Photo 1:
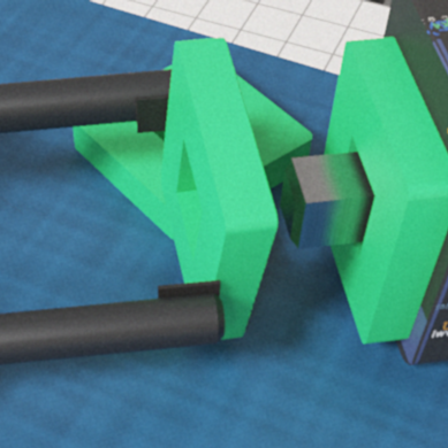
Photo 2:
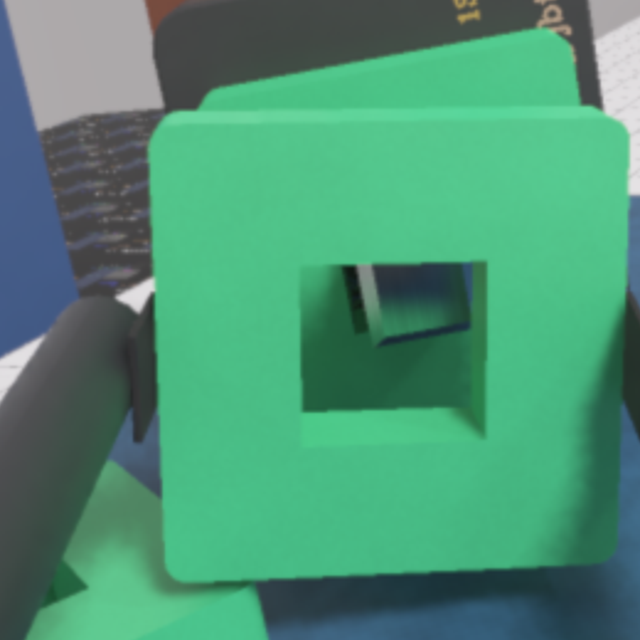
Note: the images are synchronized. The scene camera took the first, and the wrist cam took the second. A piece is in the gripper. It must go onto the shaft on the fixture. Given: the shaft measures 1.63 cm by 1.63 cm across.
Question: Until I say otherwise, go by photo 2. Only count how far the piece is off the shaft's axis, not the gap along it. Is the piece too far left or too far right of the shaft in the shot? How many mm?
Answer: Left, 5 mm
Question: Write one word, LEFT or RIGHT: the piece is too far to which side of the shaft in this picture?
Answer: LEFT
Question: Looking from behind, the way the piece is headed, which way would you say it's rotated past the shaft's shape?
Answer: Clockwise.
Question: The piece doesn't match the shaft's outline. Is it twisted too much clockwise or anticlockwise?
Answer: clockwise
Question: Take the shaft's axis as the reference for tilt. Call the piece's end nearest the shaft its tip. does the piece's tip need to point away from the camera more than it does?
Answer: no
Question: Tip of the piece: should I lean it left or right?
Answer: Right.
